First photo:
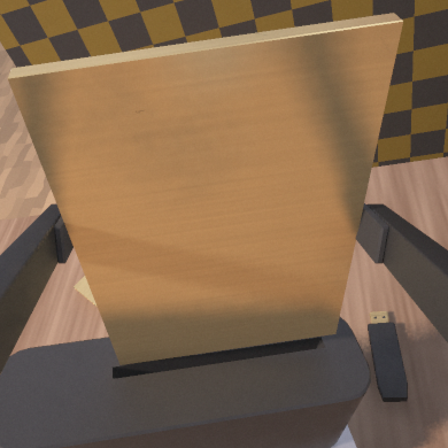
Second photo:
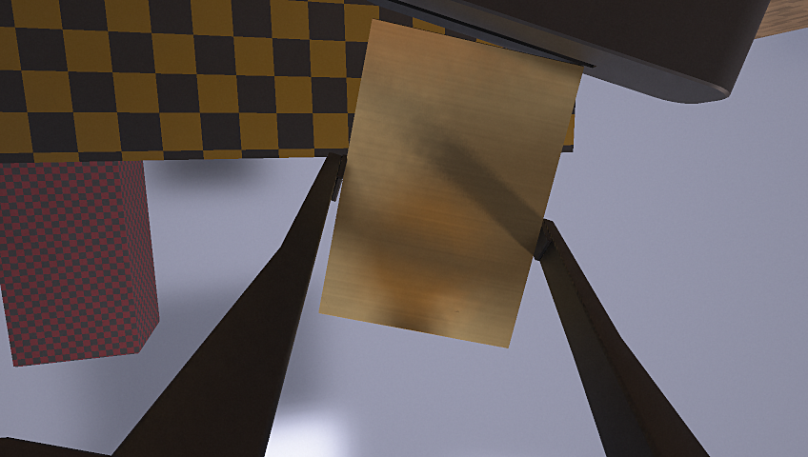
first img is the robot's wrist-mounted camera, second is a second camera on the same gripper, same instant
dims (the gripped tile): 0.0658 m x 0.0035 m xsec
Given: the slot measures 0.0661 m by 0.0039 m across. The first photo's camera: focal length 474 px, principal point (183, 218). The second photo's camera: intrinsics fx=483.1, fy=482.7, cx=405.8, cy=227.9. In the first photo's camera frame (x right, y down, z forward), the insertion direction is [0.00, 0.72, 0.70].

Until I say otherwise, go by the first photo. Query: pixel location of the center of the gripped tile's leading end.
(227, 344)
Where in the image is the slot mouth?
(220, 357)
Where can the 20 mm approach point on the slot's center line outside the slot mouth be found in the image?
(224, 320)
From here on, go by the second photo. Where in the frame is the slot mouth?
(490, 32)
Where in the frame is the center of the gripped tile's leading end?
(478, 43)
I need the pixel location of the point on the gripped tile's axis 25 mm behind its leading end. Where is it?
(460, 125)
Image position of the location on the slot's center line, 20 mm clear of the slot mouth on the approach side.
(468, 98)
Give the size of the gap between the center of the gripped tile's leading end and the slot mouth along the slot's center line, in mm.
3.5
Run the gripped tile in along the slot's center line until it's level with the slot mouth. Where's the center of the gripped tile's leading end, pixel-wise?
(482, 31)
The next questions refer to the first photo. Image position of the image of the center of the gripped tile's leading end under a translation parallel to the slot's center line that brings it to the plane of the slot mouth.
(226, 350)
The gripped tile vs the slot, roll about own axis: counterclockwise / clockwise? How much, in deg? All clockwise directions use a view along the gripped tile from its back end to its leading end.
3.4° clockwise
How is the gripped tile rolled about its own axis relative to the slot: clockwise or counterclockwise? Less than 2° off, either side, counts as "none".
clockwise
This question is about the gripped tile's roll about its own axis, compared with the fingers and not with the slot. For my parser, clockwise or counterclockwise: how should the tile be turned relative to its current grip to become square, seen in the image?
clockwise
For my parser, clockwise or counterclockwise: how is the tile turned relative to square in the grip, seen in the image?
counterclockwise
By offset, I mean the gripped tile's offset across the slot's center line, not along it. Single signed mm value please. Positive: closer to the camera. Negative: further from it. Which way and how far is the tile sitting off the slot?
-2.4
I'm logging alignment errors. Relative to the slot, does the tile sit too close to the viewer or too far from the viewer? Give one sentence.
It sits too far from the viewer.
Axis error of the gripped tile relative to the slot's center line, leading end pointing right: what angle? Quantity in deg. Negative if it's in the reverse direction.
+5.9
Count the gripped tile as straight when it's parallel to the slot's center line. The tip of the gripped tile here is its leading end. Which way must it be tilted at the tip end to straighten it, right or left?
left
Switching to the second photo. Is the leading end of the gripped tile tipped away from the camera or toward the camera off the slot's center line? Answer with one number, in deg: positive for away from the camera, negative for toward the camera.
-1.4
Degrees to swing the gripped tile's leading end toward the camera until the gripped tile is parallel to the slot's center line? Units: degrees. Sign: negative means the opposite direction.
-1.4
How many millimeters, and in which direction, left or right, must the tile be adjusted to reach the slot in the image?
2.3 mm, right
